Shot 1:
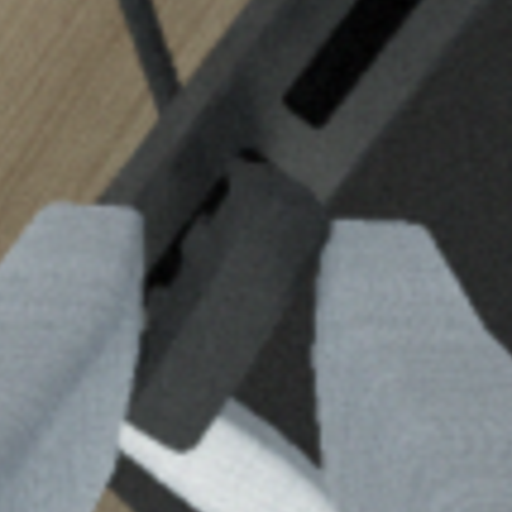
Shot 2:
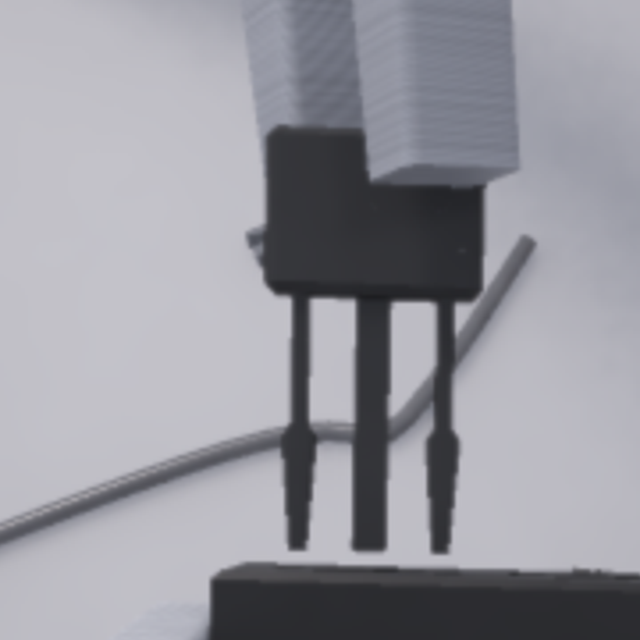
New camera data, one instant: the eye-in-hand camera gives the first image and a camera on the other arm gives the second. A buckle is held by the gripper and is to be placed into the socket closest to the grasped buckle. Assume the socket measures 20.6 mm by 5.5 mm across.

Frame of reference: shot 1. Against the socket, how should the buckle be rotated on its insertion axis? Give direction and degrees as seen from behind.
Clockwise 5°

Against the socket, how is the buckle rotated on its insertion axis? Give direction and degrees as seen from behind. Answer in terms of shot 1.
Anticlockwise 5°

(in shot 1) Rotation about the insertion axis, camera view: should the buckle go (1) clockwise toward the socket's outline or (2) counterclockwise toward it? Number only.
1

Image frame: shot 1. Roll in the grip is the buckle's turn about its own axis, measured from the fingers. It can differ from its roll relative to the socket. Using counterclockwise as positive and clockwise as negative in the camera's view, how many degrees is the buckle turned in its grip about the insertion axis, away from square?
-29°
